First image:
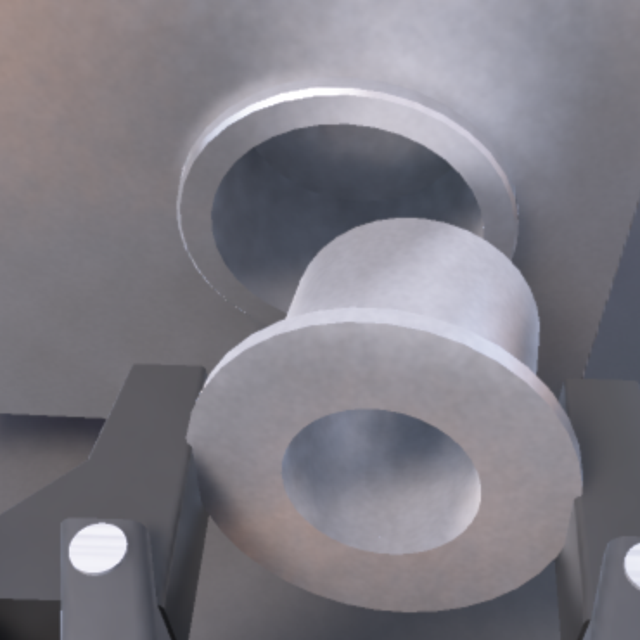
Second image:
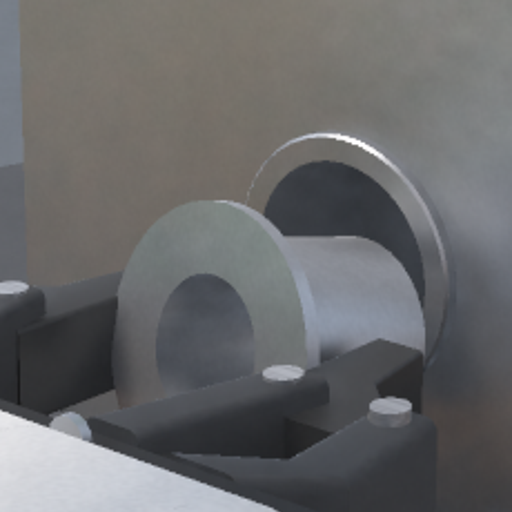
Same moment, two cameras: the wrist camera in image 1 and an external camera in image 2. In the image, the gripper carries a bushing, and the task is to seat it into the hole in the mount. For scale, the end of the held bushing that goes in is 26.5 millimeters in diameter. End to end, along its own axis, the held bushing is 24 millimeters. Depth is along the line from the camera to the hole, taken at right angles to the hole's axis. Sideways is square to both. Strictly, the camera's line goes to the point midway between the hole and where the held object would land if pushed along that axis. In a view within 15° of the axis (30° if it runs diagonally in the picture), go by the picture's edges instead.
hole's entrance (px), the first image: (347, 237)
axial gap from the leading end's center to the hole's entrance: 7 mm
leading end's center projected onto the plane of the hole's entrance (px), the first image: (416, 282)
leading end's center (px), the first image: (415, 328)
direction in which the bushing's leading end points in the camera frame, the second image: [0.63, 0.05, 0.78]
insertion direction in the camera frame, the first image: [0.03, -0.84, 0.55]

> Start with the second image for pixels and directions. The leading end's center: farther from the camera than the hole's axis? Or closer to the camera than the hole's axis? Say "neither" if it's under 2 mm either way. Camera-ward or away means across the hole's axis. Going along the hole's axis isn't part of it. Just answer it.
closer

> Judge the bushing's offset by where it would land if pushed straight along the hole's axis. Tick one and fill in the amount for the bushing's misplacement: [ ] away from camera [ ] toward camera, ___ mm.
Toward camera, 3 mm
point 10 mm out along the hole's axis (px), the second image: (289, 286)

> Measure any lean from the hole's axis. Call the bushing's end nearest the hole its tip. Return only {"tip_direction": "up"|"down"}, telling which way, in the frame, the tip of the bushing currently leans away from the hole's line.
{"tip_direction": "down"}
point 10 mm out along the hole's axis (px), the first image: (342, 307)

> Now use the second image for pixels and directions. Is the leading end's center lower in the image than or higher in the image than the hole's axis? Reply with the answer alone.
lower

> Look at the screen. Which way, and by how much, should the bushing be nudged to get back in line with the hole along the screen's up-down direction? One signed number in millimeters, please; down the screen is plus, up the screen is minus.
-9 mm
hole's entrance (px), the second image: (340, 265)
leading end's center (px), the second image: (351, 338)
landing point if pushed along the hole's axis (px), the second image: (384, 323)
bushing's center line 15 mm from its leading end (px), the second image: (263, 344)
